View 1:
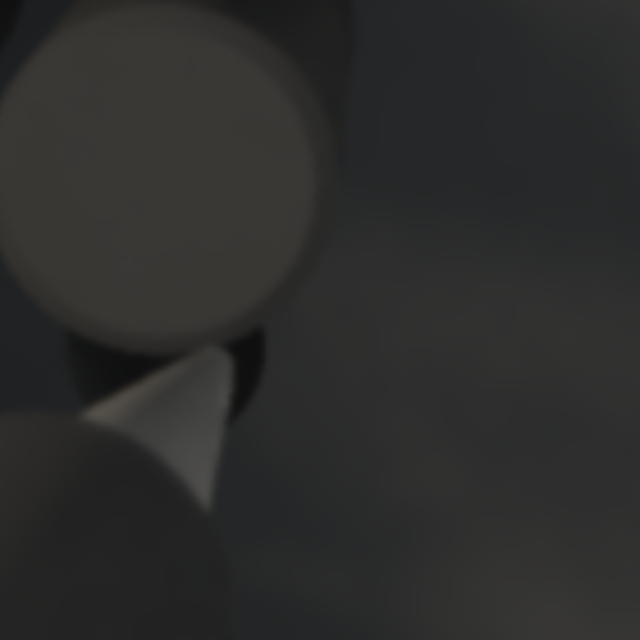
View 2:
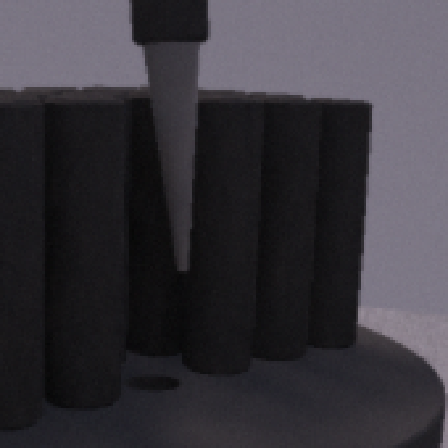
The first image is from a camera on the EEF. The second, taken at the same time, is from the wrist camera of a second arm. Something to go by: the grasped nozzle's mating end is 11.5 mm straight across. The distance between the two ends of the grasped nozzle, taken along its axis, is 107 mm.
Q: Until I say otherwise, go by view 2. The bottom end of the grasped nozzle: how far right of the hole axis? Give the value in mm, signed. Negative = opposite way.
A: 5
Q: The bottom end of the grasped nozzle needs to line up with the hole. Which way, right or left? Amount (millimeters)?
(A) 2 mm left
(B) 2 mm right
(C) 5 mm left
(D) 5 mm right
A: C
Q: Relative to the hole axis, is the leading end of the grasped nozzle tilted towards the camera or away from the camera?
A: towards
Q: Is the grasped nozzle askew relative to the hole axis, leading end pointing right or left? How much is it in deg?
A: right, 4 deg
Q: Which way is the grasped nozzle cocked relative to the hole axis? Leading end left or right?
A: right
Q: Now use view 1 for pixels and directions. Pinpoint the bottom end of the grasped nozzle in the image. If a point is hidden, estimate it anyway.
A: (212, 368)
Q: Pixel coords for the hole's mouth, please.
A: (165, 348)
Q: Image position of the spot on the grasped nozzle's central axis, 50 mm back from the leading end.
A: (35, 610)
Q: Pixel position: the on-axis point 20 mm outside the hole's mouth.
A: (142, 420)
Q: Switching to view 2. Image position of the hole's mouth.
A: (152, 382)
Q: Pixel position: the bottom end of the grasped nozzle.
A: (182, 270)
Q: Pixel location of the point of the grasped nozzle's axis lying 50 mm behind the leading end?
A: (170, 28)
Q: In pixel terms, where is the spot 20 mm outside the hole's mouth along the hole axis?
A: (155, 290)
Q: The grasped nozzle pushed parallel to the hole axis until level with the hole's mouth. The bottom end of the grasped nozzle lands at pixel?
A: (178, 382)
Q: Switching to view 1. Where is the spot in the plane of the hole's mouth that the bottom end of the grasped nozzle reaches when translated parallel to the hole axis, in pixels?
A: (232, 287)
